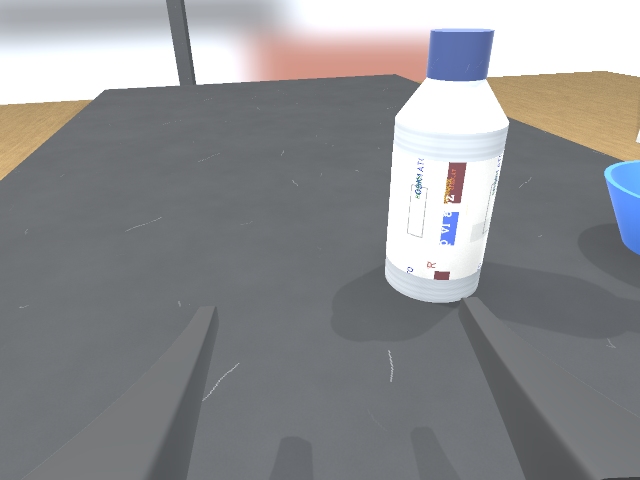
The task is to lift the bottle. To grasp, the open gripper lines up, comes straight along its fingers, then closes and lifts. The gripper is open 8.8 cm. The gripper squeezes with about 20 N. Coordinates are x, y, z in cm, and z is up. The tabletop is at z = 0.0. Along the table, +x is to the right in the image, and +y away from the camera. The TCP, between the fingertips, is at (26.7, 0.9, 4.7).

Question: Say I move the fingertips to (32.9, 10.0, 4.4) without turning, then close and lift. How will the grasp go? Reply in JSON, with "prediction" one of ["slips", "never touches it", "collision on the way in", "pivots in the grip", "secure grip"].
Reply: {"prediction": "secure grip"}

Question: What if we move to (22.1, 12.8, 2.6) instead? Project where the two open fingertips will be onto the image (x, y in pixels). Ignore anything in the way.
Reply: (188, 220) and (329, 216)

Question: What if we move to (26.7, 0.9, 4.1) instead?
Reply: (220, 327) and (457, 318)
